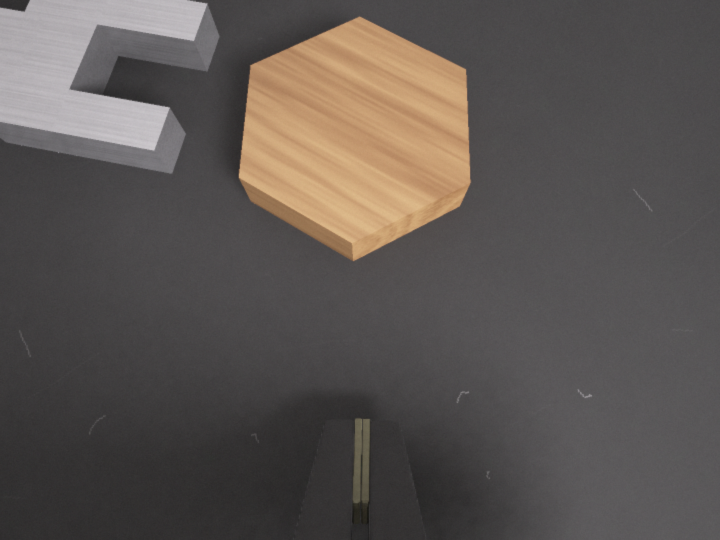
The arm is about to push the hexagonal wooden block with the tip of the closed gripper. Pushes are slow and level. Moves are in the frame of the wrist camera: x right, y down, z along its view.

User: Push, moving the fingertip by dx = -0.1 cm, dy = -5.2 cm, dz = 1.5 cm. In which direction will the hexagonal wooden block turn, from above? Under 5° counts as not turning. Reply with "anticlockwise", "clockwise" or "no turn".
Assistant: no turn

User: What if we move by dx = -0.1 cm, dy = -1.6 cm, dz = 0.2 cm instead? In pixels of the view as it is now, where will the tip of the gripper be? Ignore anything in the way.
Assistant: (356, 347)

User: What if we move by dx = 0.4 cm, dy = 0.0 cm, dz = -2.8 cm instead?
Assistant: (388, 487)

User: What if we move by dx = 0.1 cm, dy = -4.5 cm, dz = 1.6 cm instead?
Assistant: (367, 217)
